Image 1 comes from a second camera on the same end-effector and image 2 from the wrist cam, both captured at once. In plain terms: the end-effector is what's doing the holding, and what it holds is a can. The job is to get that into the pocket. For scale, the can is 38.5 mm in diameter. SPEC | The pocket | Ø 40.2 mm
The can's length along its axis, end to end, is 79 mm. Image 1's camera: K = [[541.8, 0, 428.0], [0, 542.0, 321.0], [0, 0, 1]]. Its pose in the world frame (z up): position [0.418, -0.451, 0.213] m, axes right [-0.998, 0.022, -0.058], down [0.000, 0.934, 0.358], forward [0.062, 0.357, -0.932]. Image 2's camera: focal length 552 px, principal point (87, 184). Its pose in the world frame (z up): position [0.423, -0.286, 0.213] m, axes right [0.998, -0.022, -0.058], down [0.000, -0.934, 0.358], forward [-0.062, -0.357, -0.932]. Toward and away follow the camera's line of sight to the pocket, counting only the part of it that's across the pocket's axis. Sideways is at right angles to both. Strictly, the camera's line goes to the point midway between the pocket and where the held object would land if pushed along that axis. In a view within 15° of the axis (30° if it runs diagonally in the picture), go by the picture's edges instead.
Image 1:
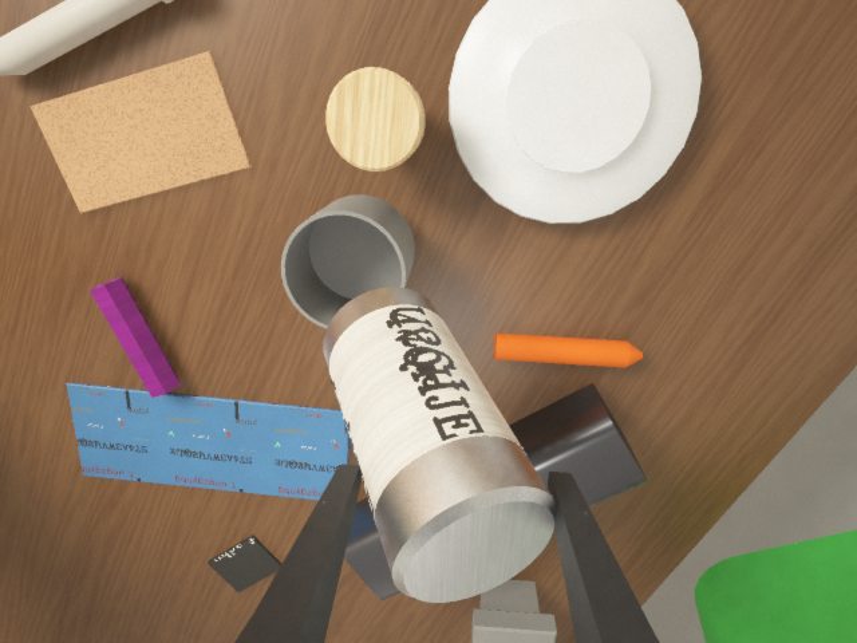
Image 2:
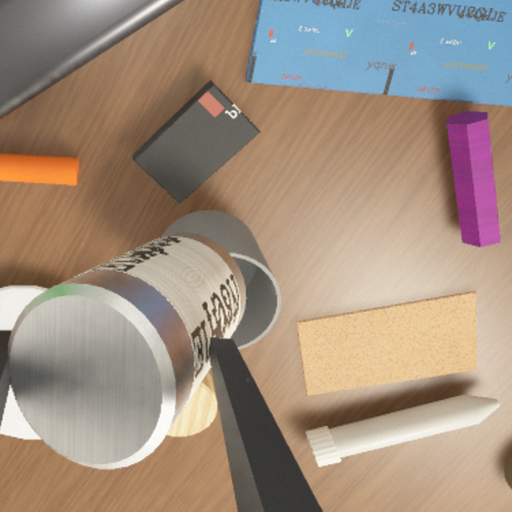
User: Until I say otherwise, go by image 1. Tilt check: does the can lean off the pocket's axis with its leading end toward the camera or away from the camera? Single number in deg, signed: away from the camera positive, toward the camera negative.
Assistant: -3
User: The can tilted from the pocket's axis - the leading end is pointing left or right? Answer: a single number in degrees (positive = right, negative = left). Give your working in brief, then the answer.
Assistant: Leading end at (381, 334)
50 mm back along its center line: (434, 451)
If it were straight, that would be at (352, 415)
The difference has a component of 93.8 px right
At about 4.04 px/mm, that's 93.8 / 4.04 = 23.2 mm
Its tail end leans asin(23.2 / 50) = 28° that way, so its leading end points left
Answer: -28
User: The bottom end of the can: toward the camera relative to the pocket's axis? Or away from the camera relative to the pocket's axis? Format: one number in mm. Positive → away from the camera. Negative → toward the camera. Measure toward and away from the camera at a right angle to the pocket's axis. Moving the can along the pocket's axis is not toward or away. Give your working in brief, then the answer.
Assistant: Image 1: leading end at (381, 334), pocket at (343, 274)
Image 2: leading end at (187, 288), pocket at (221, 304)
Let g be the gap along the axis, d the offset away from image 1's camera, and s the offset to the right in image 1
s ≈ 20.5 mm
In image 1 it looks 8.3 mm out along the axis: 0.34 g + 0.93 d - 0.15 s = 8.3
In image 2 it looks -7.5 mm out along the axis: 0.56 g - 0.56 d - 0.61 s = -7.5
Solving: g = 15.5 mm, d = 6.6 mm
Answer: 6.6
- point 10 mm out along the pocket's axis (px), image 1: (336, 282)
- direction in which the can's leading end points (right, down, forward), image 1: [-0.33, -0.57, 0.75]
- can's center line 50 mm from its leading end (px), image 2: (133, 335)
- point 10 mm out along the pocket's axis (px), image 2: (226, 320)
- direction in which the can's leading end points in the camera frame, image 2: [0.44, -0.06, 0.90]
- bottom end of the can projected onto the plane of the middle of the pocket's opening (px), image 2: (182, 266)
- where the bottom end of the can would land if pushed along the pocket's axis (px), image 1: (387, 317)
